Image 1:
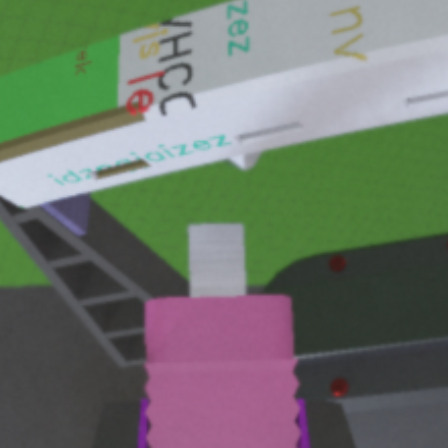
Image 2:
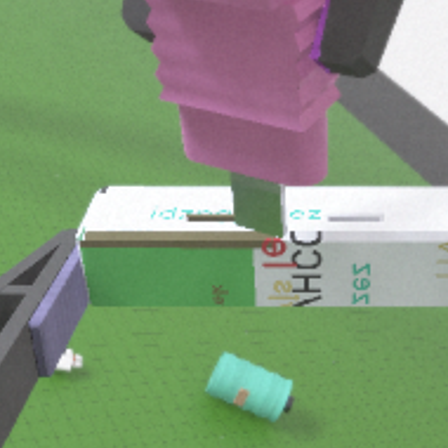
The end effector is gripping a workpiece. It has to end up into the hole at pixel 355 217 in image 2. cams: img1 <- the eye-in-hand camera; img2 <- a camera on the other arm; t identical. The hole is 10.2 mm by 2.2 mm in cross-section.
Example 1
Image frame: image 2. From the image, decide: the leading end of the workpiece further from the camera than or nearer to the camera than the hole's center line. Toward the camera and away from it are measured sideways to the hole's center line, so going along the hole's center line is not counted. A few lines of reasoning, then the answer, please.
Image 2: tip at (261, 229), hole at (355, 217)
Image 1: tip at (215, 225), hole at (269, 133)
Let g be the gap along the axis, d the offset away from image 2's camera, and s the offset to the right in image 2
s ≈ -17.3 mm
In image 2 it looks -2.5 mm out along the axis: 0.86 g + 0.5 d + 0.03 s = -2.5
In image 1 it looks 15.9 mm out along the axis: 0.88 g - 0.44 d - 0.18 s = 15.9
Solving: g = 6.7 mm, d = -15.6 mm
Final answer: nearer
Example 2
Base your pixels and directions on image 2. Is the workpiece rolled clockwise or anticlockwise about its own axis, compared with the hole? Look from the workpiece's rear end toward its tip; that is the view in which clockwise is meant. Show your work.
Across its tip, its midline runs from (238, 223) to (284, 236)
Matched to the hole, that would run from (235, 230) to (287, 229)
So it's rolled about 26° clockwise
Final answer: clockwise
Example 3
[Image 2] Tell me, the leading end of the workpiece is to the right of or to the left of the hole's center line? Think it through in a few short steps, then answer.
Tip at (261, 229), hole at (355, 217)
Gap along the axis ≈ 6.7 mm
Pushed straight in, it lands at (262, 262)
Its miss has a component of 92.9 px to the left
Scale that way ≈ 5.37 px/mm
Offset = 92.9 / 5.37 = 17.3 mm
Final answer: left
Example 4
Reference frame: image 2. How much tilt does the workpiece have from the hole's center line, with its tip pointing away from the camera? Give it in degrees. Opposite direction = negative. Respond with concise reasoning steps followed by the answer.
If it were straight, the workpiece would be seen about 59° from end-on
It's seen about 54° from end-on
Its rear end leans 59 - 54 = 5° nearer to the camera, so its tip points further from the camera
Final answer: 5
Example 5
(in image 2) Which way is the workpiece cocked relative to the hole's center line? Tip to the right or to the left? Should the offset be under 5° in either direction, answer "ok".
ok
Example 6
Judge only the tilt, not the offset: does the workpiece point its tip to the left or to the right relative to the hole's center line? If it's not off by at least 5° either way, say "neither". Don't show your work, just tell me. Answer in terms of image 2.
neither
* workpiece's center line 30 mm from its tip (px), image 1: (221, 393)
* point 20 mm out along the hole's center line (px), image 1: (274, 250)
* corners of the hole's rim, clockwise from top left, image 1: (237, 137), (297, 123), (302, 129), (242, 142)
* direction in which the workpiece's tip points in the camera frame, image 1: [-0.03, -0.99, 0.15]
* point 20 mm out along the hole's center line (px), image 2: (357, 122)
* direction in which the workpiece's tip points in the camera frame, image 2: [0.01, 0.78, 0.63]
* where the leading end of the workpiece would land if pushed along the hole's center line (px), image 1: (215, 191)
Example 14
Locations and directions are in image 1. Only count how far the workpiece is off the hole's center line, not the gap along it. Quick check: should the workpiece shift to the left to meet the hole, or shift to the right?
It should shift to the right.
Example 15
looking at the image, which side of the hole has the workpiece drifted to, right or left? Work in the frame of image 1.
left
